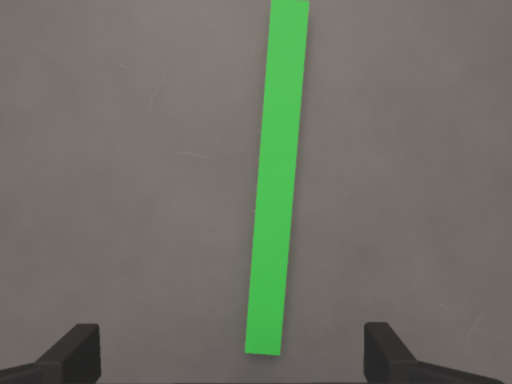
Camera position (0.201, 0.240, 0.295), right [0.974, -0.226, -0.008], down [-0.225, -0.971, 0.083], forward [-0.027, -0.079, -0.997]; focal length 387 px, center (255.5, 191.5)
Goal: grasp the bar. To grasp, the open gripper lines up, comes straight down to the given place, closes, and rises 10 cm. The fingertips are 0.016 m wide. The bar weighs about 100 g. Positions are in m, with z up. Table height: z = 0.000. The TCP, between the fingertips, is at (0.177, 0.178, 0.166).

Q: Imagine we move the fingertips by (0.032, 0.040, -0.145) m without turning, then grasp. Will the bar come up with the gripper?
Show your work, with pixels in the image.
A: Open fingertips: (213, 187) and (341, 186)
Their height above the table: 0.021 m
Way in: clear.
Between the pads: nothing. They close 0.004 m short of it.
Answer: No.

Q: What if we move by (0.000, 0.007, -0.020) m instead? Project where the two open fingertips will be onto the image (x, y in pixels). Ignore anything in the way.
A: (116, 308) and (346, 307)
